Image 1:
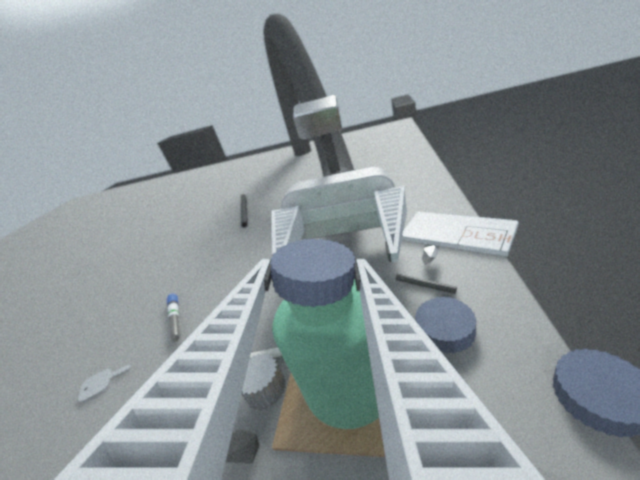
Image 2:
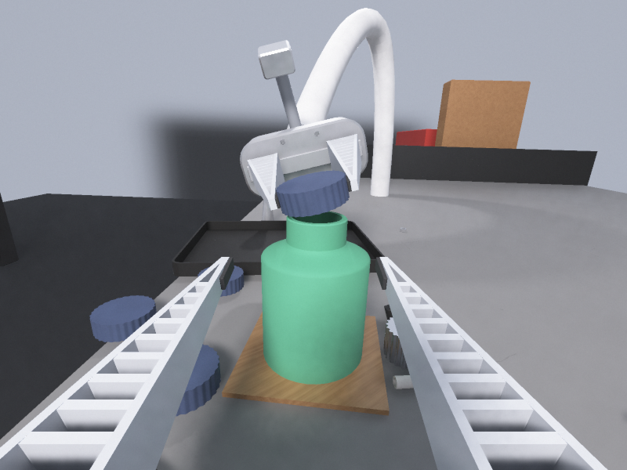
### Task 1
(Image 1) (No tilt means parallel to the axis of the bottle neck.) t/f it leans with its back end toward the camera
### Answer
false
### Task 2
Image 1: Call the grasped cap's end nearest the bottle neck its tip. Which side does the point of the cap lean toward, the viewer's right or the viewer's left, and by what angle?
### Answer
The viewer's left, 15°
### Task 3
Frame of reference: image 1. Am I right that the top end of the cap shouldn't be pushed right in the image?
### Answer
Yes
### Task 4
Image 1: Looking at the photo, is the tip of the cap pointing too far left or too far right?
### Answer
It's pointing too far left.
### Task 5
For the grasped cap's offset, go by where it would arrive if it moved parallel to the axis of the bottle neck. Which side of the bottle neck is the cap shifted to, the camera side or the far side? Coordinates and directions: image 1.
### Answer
The camera side, 7.5 mm.
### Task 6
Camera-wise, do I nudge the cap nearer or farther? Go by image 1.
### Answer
farther
